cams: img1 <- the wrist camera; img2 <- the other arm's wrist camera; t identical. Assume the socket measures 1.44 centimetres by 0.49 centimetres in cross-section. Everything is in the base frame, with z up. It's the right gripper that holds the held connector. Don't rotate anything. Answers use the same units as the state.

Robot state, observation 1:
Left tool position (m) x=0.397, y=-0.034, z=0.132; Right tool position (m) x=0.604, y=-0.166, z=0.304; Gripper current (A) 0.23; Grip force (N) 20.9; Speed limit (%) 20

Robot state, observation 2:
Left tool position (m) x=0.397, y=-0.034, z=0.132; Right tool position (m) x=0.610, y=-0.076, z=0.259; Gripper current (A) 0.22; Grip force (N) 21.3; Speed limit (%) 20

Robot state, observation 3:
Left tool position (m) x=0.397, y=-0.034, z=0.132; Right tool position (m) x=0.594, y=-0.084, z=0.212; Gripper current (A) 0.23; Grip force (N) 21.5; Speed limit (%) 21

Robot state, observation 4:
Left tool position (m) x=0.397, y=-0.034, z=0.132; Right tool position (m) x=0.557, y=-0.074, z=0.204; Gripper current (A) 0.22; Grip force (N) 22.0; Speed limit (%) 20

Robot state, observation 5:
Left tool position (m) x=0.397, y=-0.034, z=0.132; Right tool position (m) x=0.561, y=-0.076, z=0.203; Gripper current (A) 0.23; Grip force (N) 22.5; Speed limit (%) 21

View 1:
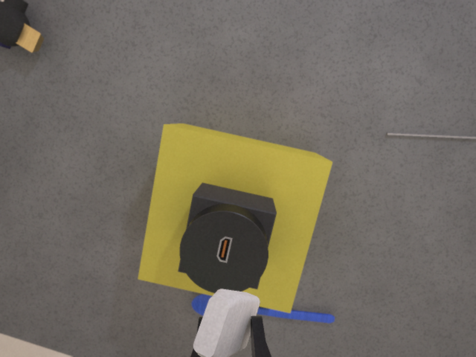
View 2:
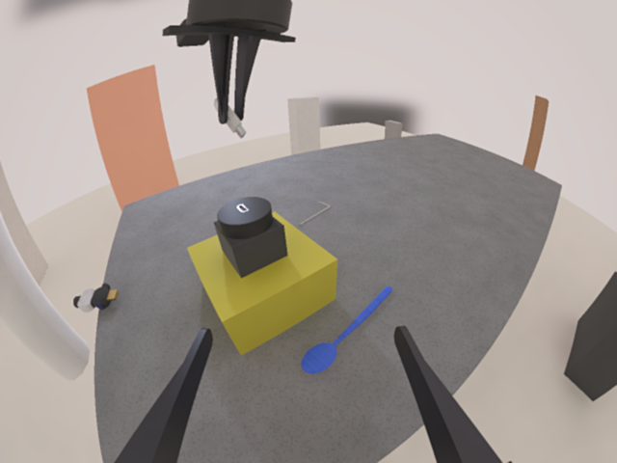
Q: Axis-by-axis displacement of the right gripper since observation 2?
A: x=-0.049, y=0.000, z=-0.056
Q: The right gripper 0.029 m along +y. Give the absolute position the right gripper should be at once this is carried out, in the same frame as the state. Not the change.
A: x=0.561, y=-0.047, z=0.203
